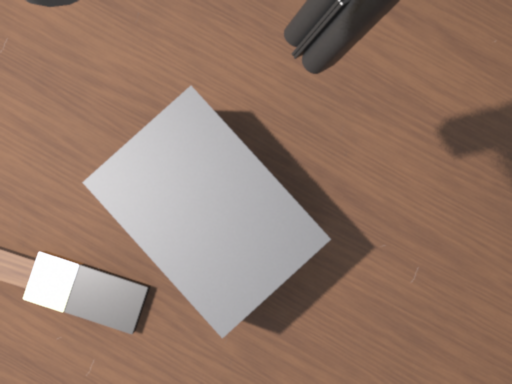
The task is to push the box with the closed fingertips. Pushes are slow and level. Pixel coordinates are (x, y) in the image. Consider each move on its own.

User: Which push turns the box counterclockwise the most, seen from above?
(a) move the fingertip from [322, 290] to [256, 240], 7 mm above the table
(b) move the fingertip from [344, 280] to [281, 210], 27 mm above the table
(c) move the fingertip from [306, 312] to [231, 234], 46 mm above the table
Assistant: (b)
